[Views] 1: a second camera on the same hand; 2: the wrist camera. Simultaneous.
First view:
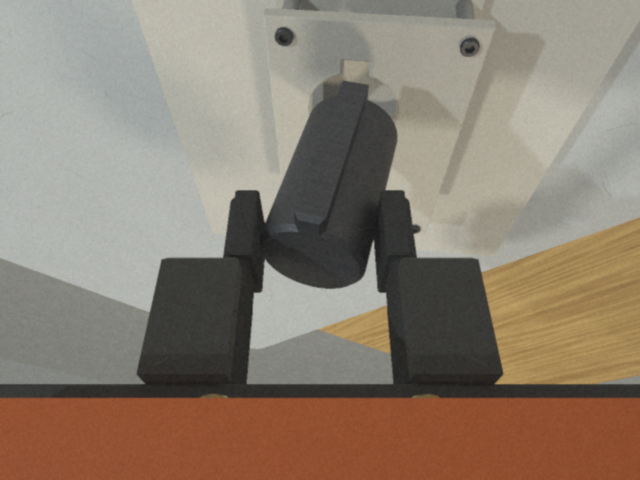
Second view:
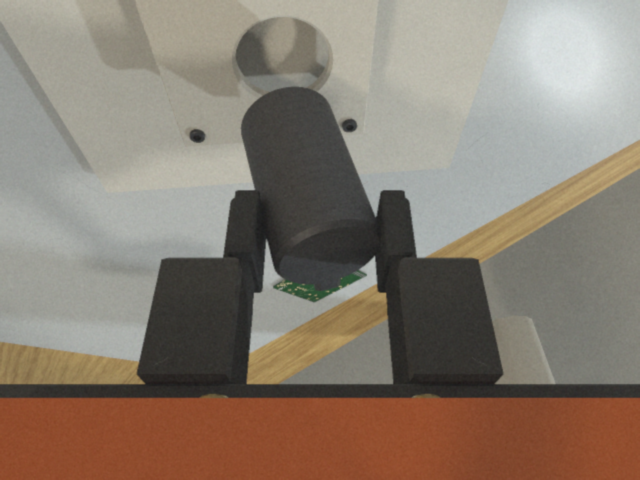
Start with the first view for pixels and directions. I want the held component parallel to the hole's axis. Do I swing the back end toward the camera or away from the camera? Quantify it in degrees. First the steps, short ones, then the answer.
Leading end at (352,130)
30 mm back along its center line: (327,209)
If it were straight, that would be at (346,212)
The difference has a component of 0.4 px toward the camera
At about 2.33 px/mm, that's 0.4 / 2.33 = 0.2 mm
Its back end leans asin(0.2 / 30) = 0° that way
Answer: 0°
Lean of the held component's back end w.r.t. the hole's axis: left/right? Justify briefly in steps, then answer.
Leading end at (352,130)
30 mm back along its center line: (327,209)
If it were straight, that would be at (346,212)
The difference has a component of 19.2 px left
At about 3.87 px/mm, that's 19.2 / 3.87 = 5.0 mm
Its back end leans asin(5.0 / 30) = 10° that way, so its leading end points right
Answer: left
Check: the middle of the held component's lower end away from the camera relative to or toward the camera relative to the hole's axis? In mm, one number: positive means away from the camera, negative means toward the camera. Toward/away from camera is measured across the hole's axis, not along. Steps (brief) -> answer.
The first view: leading end at (352,130), hole at (353,111)
The second view: leading end at (286,122), hole at (283,63)
Let g be the gap along the axis, d the offset away from the first view's camera, and s the offset to the right in the first view
s ≈ 0.4 mm
In the first view it looks 5.5 mm out along the axis: 0.66 g + 0.76 d = 5.5
In the second view it looks 15.9 mm out along the axis: 0.59 g - 0.81 d - 0.01 s = 15.9
Solving: g = 16.8 mm, d = -7.4 mm
Answer: -7.4
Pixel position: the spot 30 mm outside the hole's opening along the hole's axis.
(347,181)
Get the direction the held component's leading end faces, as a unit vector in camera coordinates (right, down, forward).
[0.26, -0.80, 0.53]
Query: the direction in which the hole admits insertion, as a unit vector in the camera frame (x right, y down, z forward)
[0.10, -0.83, 0.54]
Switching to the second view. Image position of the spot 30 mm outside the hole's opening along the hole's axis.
(289,136)
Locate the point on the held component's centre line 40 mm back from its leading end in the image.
(322,235)
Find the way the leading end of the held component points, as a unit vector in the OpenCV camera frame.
[-0.26, -0.82, 0.52]
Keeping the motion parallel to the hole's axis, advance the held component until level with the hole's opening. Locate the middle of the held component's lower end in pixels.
(283,84)
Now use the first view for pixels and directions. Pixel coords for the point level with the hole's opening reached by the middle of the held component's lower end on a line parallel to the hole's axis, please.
(355,92)
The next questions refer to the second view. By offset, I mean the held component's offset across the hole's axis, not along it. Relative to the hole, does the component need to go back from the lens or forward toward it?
Forward toward the lens, 7.4 mm.
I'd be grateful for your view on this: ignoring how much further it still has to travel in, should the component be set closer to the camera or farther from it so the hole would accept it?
closer
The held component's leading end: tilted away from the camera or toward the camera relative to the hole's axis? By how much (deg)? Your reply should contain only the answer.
0°
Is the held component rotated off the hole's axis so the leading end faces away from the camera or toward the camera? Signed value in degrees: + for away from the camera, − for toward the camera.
0
